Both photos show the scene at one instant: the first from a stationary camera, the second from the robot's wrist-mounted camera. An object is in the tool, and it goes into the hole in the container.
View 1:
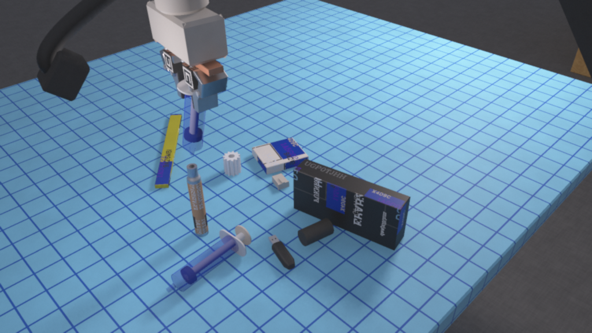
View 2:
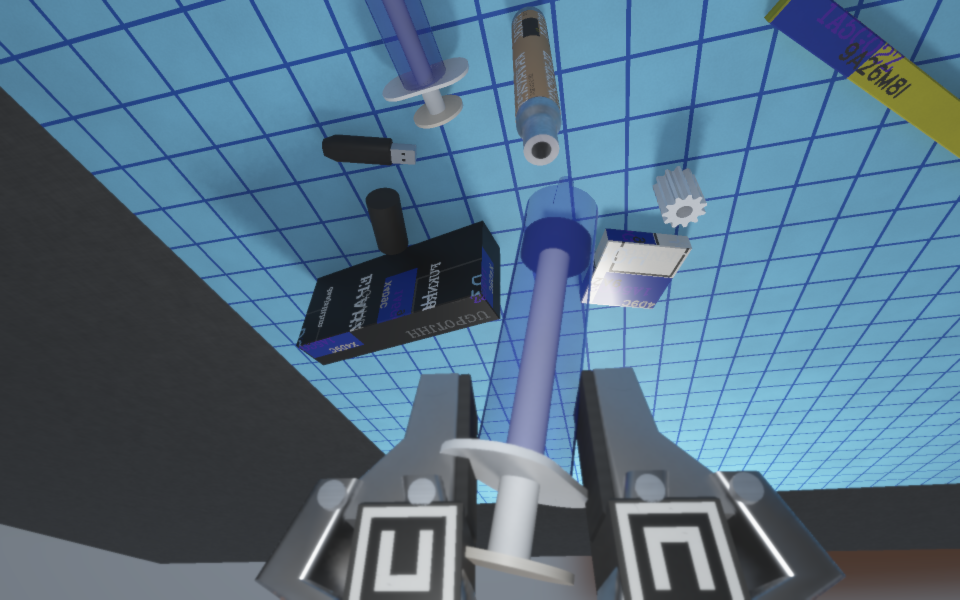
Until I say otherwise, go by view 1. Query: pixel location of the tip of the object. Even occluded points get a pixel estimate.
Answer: x=191, y=154
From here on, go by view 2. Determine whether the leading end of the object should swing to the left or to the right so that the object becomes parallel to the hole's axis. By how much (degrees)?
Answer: Left, 12 degrees
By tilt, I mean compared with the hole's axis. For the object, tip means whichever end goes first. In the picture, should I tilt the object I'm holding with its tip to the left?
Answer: Yes
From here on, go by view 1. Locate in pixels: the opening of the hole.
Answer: x=191, y=166
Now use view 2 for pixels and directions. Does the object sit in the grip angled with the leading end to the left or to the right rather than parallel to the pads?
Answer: Right
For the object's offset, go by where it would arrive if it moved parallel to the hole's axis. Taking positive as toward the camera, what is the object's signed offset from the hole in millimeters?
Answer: -5.6 mm
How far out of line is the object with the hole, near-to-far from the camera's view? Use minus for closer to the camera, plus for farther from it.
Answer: +5.6 mm
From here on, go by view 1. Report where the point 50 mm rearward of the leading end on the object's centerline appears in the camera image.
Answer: x=194, y=113
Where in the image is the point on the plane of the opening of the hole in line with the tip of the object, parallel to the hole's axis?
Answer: x=193, y=161
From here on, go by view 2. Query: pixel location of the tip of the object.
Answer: x=566, y=181
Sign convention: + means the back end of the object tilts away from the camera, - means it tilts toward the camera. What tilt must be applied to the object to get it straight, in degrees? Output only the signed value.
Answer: -4
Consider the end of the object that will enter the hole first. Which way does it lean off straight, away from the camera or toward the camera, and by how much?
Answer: Toward the camera, 4°
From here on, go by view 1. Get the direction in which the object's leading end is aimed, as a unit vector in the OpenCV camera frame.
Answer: [-0.18, 0.73, 0.65]
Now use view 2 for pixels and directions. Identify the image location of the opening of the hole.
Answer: x=541, y=150
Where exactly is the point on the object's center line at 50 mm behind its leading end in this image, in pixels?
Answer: x=542, y=333
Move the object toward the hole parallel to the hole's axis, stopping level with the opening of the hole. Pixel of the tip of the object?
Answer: x=563, y=162
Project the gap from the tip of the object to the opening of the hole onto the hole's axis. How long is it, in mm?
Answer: 9.0 mm
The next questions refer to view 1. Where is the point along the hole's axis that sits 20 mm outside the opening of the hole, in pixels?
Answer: x=189, y=149
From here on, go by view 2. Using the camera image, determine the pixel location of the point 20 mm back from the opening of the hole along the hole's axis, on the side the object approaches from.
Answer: x=545, y=194
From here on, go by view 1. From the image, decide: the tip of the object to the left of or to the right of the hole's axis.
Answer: Right
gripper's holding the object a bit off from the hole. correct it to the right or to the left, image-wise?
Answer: to the left
